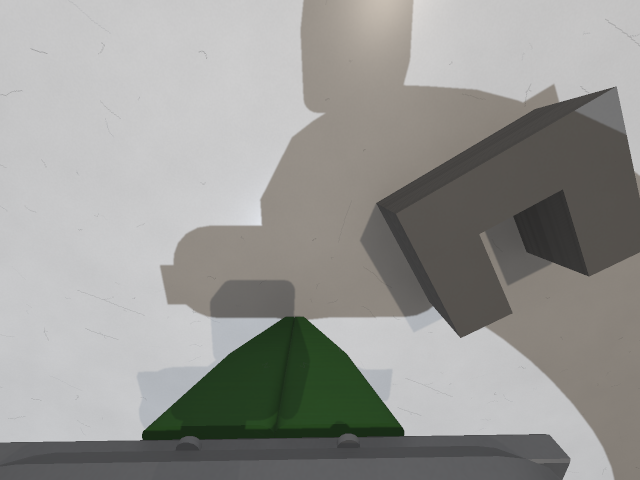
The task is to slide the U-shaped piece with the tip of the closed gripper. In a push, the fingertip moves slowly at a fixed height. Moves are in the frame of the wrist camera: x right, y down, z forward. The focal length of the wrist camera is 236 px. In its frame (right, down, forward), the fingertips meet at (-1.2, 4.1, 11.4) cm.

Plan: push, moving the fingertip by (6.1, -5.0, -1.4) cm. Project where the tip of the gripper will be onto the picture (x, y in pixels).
(435, 217)

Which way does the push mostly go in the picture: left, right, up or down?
right

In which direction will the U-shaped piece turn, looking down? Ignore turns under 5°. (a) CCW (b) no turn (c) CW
c

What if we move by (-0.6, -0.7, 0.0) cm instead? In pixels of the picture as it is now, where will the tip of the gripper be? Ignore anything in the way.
(283, 310)
